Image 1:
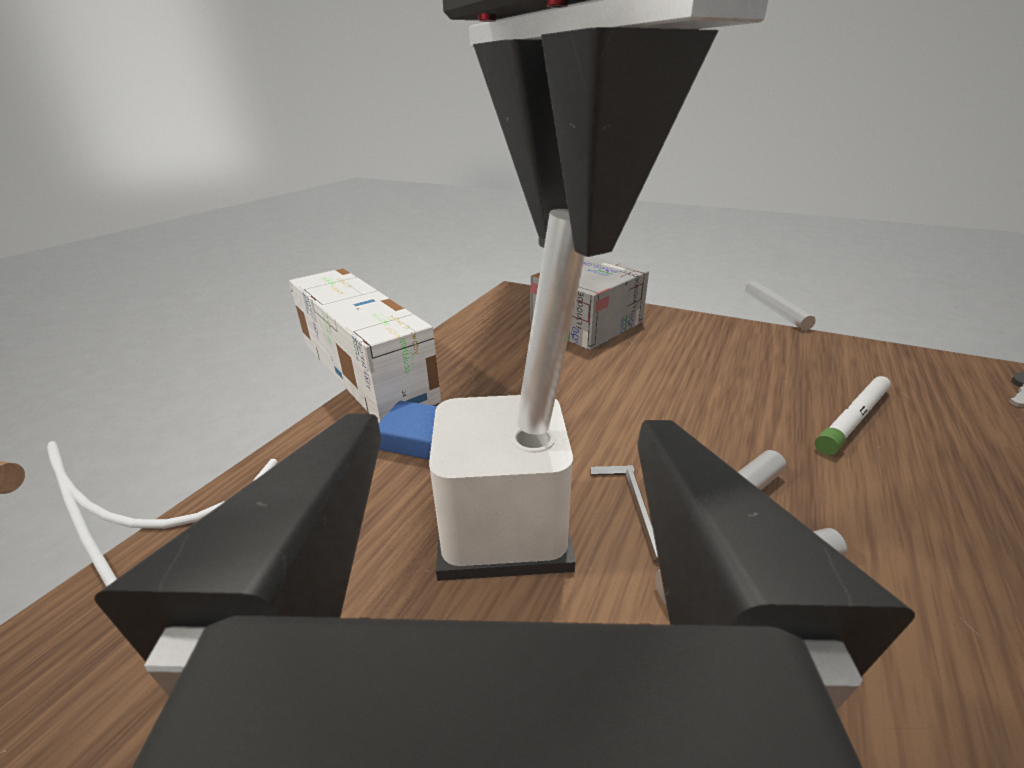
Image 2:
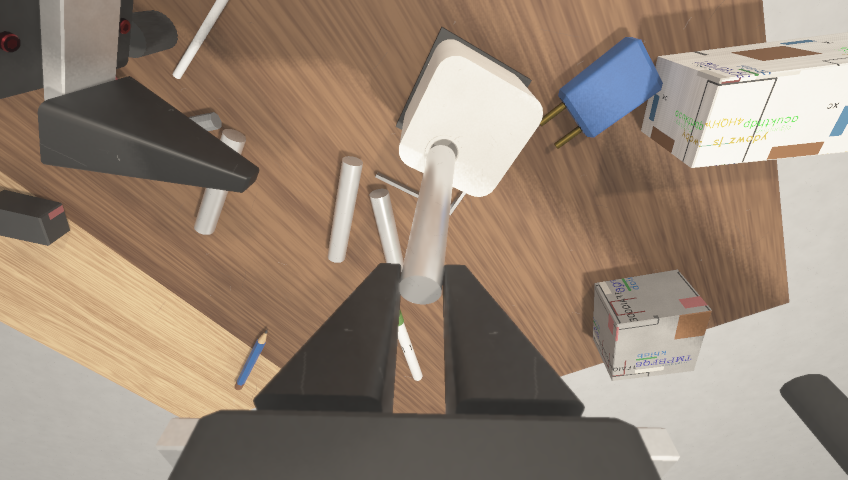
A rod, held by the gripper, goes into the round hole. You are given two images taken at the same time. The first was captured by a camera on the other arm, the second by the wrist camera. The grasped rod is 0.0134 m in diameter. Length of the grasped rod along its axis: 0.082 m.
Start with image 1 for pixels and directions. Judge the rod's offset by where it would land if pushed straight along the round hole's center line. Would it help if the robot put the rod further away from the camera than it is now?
Yes

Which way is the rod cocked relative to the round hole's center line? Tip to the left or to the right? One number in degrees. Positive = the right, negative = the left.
-8.1

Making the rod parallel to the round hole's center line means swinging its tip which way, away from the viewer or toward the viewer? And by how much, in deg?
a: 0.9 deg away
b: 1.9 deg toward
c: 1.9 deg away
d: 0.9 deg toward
b
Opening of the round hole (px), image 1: (533, 436)
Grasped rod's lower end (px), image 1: (533, 423)
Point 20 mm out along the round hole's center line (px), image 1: (533, 395)
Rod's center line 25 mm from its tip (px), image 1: (542, 371)
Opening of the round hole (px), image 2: (443, 153)
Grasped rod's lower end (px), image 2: (441, 158)
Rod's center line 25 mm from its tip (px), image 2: (436, 187)
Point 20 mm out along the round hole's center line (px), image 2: (444, 171)
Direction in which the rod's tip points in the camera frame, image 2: [0.11, -0.66, 0.74]
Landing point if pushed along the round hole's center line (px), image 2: (440, 151)
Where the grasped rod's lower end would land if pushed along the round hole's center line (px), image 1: (533, 439)

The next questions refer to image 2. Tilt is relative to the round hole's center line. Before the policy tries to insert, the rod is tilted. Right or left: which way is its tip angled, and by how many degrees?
Right, 6.5 degrees

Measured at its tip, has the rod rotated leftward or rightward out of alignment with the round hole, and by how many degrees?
Rightward, 6.5°
